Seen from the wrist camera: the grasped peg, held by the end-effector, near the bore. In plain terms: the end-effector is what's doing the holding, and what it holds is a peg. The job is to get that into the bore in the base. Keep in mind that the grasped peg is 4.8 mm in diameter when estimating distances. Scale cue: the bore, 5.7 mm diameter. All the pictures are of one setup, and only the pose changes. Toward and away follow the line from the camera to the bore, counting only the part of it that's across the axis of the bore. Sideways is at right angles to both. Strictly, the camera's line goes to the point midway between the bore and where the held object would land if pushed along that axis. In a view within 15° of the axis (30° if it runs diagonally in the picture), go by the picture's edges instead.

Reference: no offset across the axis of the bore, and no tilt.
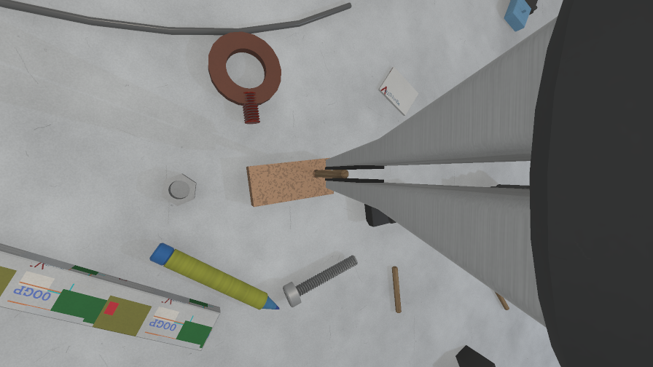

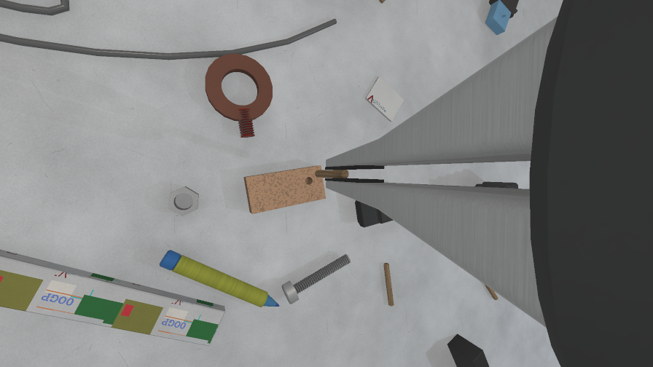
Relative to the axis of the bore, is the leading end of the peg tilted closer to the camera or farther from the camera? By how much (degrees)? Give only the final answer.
0.0°
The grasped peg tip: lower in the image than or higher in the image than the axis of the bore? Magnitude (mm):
higher, 5.2 mm
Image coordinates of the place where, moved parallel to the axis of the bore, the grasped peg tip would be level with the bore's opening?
x=308, y=173
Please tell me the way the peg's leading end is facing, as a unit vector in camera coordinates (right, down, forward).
[-0.41, -0.04, 0.91]

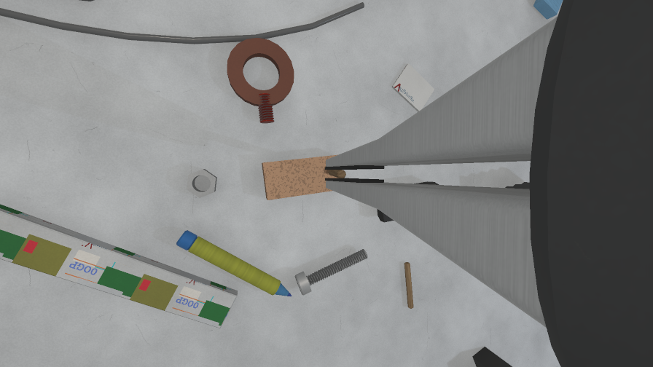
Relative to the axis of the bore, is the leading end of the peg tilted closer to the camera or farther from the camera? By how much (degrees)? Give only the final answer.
farther, 10.5°
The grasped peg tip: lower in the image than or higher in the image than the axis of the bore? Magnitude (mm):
lower, 1.4 mm
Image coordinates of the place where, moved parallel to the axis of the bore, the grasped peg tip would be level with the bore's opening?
x=327, y=171
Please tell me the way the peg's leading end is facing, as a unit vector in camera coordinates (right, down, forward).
[-0.12, -0.07, 0.99]

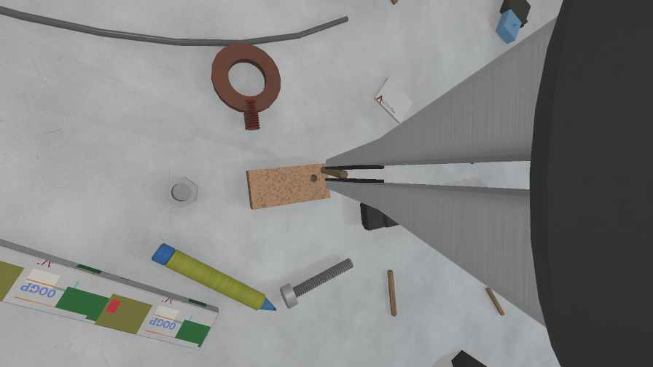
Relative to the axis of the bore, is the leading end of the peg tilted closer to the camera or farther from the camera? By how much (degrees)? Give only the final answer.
farther, 7.1°
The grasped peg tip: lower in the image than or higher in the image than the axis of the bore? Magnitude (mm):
higher, 5.5 mm
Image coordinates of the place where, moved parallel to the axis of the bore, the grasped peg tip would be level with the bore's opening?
x=317, y=170
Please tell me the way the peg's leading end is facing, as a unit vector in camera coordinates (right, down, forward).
[-0.30, -0.11, 0.95]

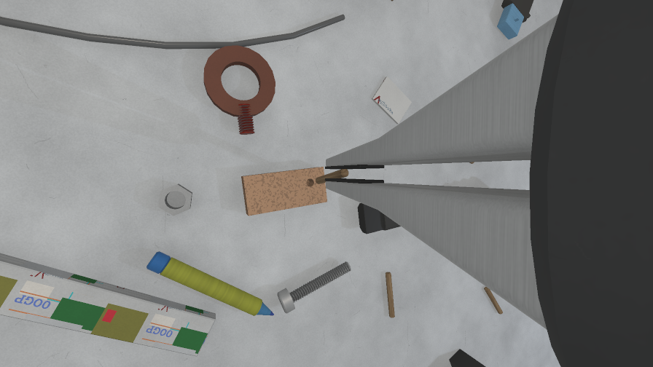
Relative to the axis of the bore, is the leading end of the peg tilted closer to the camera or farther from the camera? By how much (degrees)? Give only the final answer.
farther, 1.1°
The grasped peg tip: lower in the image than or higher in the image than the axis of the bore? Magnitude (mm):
higher, 1.8 mm
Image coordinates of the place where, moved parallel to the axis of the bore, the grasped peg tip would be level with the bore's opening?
x=314, y=180
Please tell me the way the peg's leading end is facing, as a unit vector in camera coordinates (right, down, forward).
[-0.40, 0.10, 0.91]

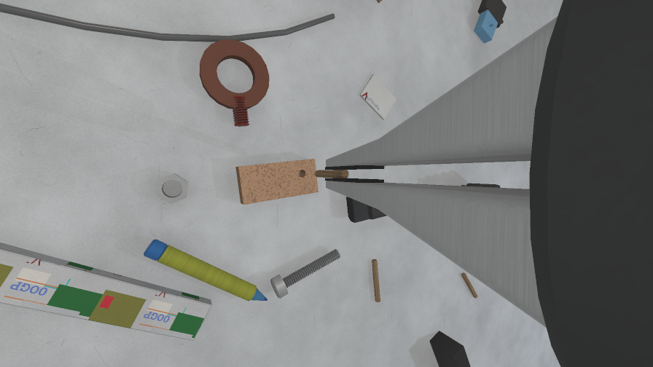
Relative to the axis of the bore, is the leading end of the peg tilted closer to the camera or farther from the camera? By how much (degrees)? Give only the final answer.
farther, 3.8°
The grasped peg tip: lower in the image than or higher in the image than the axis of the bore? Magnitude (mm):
higher, 0.1 mm
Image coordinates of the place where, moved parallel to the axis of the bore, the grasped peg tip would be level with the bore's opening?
x=306, y=173
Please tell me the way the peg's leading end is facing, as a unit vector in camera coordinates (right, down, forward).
[-0.41, -0.04, 0.91]

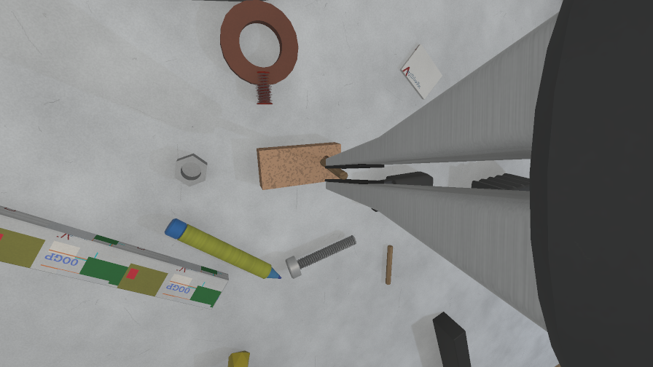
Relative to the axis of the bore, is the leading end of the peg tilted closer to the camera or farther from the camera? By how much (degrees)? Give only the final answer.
farther, 4.7°
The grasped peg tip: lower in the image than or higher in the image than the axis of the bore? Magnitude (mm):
lower, 2.2 mm
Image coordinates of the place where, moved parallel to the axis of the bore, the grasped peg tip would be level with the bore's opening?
x=322, y=161
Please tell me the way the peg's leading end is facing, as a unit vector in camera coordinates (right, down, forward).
[-0.30, -0.27, 0.92]

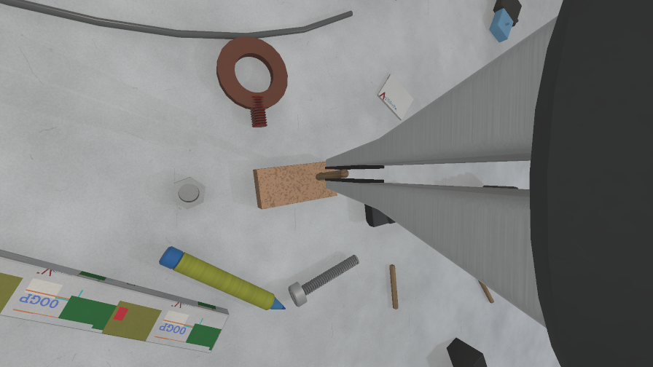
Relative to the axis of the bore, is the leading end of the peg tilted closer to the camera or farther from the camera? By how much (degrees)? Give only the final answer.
farther, 5.0°
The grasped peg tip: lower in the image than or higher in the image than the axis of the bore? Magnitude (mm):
lower, 0.6 mm
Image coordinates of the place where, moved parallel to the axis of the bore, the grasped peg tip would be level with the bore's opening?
x=314, y=176
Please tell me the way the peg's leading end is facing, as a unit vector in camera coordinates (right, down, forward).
[-0.39, 0.03, 0.92]
